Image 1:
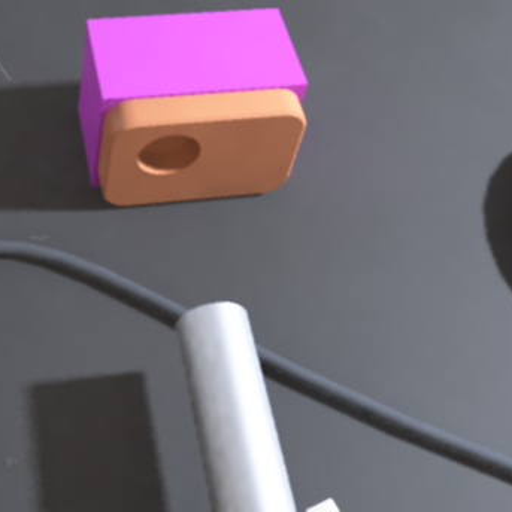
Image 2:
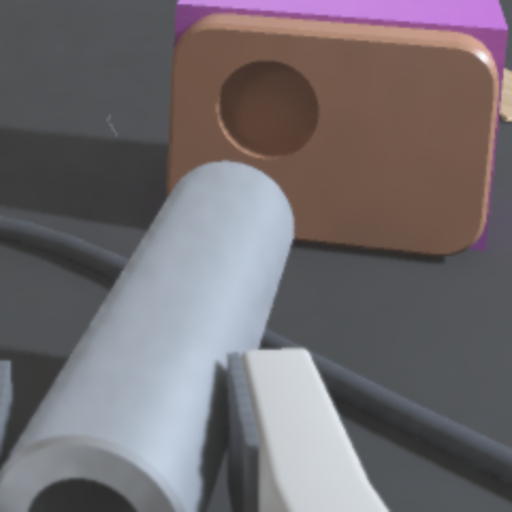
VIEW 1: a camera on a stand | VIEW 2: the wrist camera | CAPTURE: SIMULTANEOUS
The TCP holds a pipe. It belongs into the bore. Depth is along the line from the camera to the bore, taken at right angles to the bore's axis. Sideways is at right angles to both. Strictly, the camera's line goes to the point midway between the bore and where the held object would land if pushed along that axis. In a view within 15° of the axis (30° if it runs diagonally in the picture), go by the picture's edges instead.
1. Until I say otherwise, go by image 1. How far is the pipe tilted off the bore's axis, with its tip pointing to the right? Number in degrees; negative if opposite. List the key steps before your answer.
Tip at (211, 320)
50 mm back along its center line: (245, 477)
If it were straight, that would be at (250, 475)
The difference has a component of 4.4 px to the left
At about 3.35 px/mm, that's 4.4 / 3.35 = 1.3 mm
Its rear end leans asin(1.3 / 50) = 1° that way, so its tip points to the right
Final answer: 1
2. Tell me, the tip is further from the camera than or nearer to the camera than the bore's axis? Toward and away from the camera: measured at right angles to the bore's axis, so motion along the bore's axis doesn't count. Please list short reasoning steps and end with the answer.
Image 1: tip at (211, 320), bore at (169, 154)
Image 2: tip at (228, 223), bore at (267, 110)
Let g be the gap along the axis, d the offset away from image 1's camera, and s the offset to the right in image 1
s ≈ 0.1 mm
In image 1 it looks 56.3 mm out along the axis: 0.82 g + 0.57 d = 56.3
In image 2 it looks 22.1 mm out along the axis: 0.3 g + 0.79 d - 0.53 s = 22.1
Solving: g = 66.8 mm, d = 2.7 mm
Final answer: Further
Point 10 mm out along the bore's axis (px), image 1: (174, 176)
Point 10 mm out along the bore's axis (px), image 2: (262, 122)
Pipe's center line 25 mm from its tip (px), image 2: (203, 279)
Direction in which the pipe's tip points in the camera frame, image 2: [0.22, -0.22, 0.95]
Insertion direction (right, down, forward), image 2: [0.20, -0.21, 0.96]
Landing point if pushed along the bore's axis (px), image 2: (270, 120)
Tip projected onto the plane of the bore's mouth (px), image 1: (170, 158)
